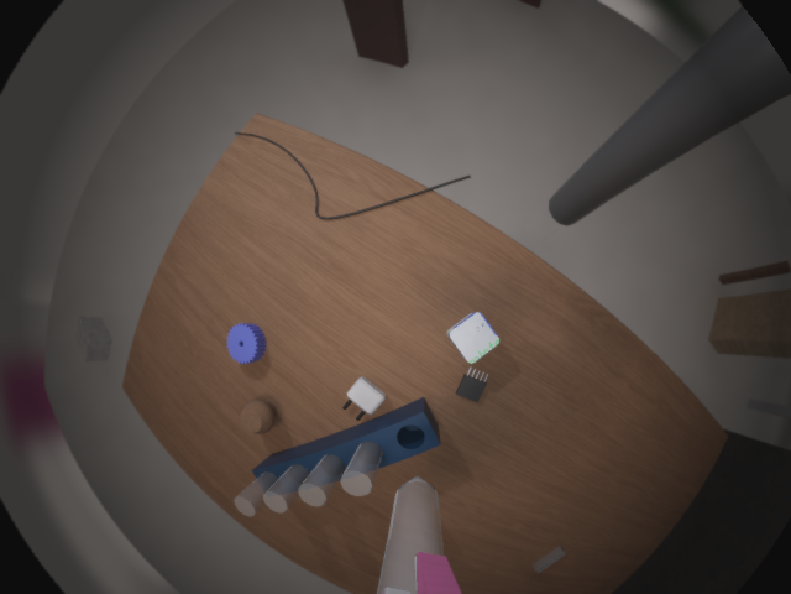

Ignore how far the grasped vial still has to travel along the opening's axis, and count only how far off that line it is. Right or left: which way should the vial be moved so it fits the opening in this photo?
left
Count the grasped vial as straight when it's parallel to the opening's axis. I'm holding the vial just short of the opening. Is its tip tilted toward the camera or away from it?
Away from the camera.
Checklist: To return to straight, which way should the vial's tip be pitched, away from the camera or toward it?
The tip should be pitched 3° toward the camera.
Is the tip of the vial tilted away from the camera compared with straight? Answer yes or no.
yes
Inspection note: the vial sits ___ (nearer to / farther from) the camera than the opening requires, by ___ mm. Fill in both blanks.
Nearer to, 5.0 mm
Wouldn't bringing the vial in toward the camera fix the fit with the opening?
No
